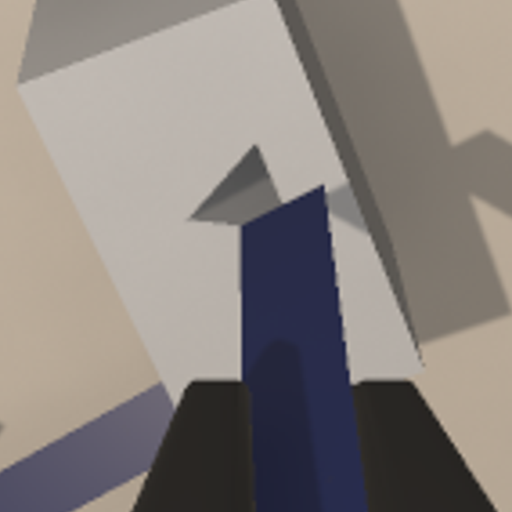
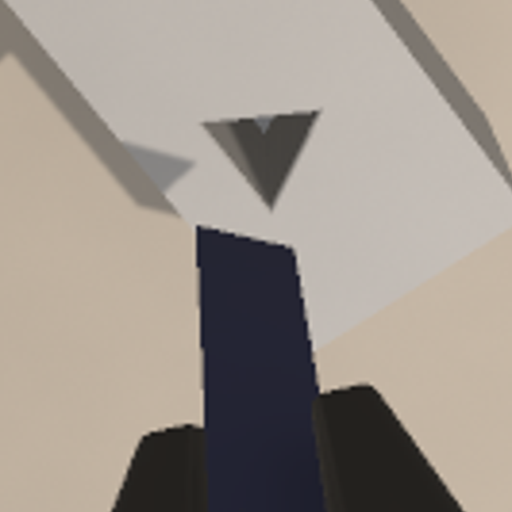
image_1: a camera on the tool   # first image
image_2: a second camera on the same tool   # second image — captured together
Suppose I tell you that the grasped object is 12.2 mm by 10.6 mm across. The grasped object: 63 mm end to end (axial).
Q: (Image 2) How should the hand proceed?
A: Swing the grasped object's rear end 2° left, pivoting on its tip. Turn it 22° counterclockwise, as seen from its rear end. Move the grasped object 3.9 mm right and 7.2 mm toward the camera. Then push it straight in.
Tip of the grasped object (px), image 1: x=294, y=225
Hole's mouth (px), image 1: x=246, y=200
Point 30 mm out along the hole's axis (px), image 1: x=257, y=320
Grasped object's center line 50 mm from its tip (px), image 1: x=316, y=475
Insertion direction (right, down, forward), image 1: [-0.02, -0.42, 0.91]
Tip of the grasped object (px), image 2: x=236, y=260
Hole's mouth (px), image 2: x=263, y=149
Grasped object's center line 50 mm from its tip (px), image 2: x=261, y=507
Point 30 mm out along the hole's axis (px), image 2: x=270, y=248
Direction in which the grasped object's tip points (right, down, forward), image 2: [-0.01, -0.36, 0.93]
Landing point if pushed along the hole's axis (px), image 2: x=235, y=201
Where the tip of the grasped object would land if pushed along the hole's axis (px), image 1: x=285, y=160

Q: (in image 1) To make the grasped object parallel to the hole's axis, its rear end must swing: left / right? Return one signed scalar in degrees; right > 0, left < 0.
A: 2

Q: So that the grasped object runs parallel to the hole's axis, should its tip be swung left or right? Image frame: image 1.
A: Left

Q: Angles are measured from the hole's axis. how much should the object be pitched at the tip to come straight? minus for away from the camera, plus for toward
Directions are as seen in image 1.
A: +2°
